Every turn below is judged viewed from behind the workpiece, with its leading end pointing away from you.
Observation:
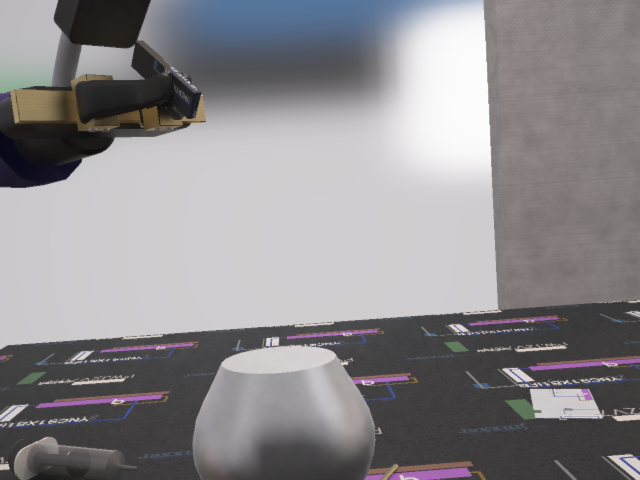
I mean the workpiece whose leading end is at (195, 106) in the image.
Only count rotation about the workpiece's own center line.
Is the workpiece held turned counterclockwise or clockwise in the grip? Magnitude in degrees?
6° clockwise
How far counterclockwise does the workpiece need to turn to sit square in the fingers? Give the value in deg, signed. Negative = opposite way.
6
